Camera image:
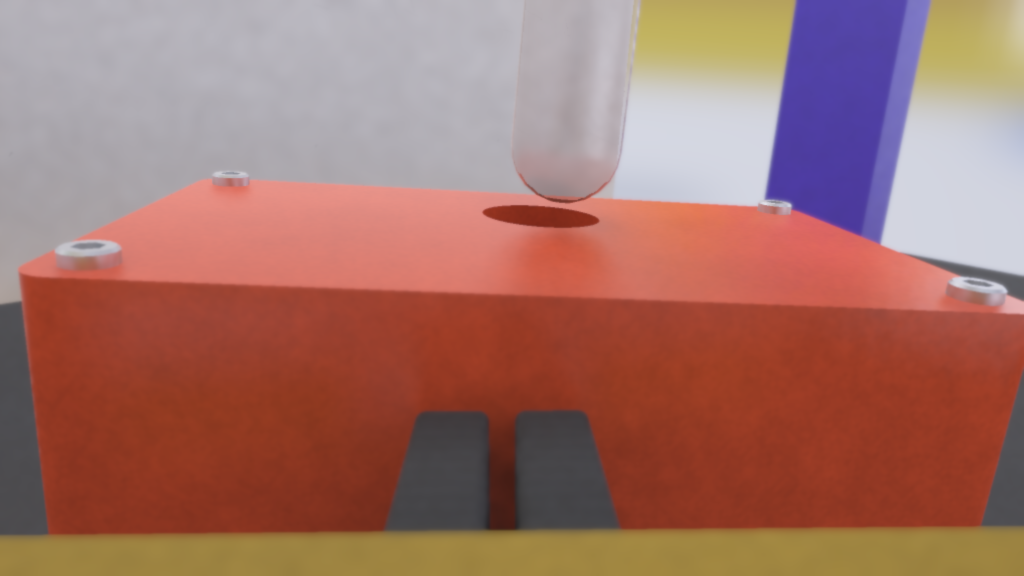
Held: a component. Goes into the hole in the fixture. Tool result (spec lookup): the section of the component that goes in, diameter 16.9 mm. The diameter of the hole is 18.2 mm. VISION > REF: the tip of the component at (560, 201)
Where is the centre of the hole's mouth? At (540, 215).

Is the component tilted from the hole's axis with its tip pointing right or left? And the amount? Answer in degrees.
Left, 1°

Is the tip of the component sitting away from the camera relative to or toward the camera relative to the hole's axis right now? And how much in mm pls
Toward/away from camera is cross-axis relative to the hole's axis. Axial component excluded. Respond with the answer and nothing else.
Away, 0.6 mm

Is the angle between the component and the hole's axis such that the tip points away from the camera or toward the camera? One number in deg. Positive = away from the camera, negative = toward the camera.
-4

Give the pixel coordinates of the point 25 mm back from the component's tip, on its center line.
(578, 32)

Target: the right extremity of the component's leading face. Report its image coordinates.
(571, 202)

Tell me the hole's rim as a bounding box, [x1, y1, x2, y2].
[482, 205, 599, 227]

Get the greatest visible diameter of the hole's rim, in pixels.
117 px

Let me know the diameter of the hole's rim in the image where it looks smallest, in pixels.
21 px

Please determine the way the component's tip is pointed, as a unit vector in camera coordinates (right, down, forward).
[-0.09, 0.97, 0.21]

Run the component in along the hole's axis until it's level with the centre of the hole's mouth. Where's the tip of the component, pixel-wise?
(559, 216)
